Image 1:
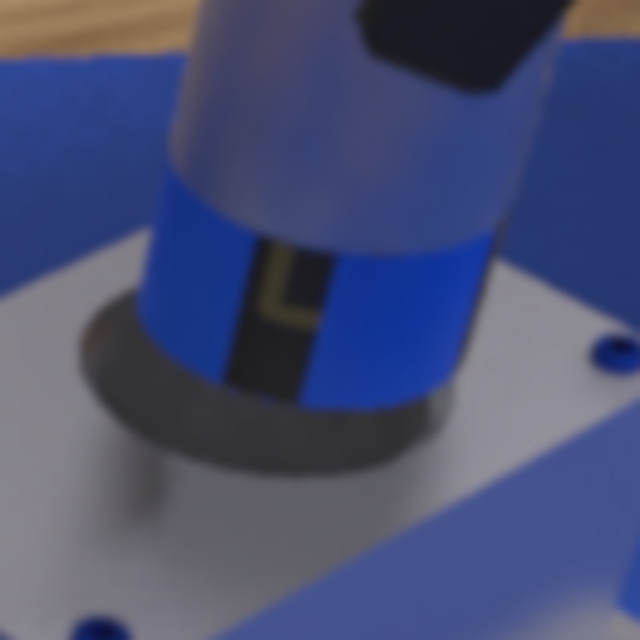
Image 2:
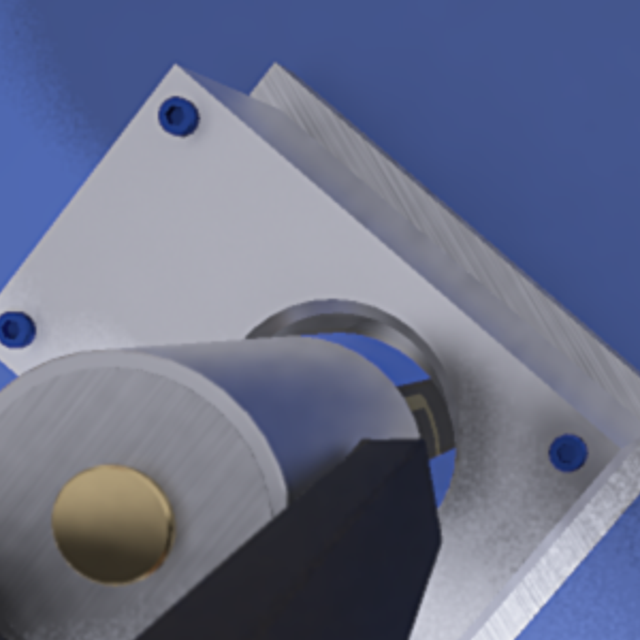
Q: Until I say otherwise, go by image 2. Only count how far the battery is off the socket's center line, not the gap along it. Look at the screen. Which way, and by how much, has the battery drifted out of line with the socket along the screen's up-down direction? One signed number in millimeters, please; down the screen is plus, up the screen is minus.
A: +3 mm
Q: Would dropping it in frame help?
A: No
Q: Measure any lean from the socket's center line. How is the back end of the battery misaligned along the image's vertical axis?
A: Tilted down
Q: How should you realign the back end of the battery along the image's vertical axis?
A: Tilt it up
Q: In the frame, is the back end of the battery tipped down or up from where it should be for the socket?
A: down
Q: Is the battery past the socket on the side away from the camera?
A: No
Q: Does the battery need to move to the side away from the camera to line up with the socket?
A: Yes
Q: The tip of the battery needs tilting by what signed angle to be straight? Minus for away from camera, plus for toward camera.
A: +2°
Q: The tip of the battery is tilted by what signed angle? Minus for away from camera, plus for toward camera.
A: -2°
